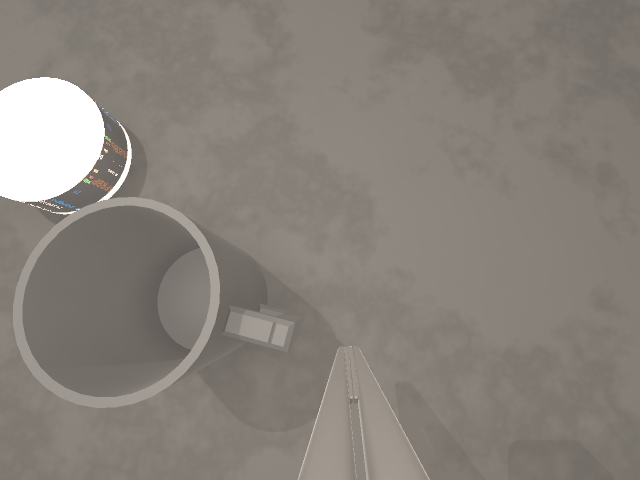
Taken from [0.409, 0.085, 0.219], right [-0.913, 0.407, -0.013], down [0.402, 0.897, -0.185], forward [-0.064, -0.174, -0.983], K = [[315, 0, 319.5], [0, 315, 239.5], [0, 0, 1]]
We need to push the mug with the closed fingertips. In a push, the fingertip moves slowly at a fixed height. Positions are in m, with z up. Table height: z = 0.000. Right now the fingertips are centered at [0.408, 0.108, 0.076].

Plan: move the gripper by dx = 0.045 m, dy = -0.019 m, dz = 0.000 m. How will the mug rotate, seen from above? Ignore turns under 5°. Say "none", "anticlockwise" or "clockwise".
clockwise

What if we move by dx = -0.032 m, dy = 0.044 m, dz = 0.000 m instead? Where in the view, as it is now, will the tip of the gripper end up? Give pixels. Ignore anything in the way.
[461, 416]

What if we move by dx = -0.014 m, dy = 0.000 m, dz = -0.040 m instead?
[364, 326]

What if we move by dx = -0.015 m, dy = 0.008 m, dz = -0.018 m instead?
[380, 344]
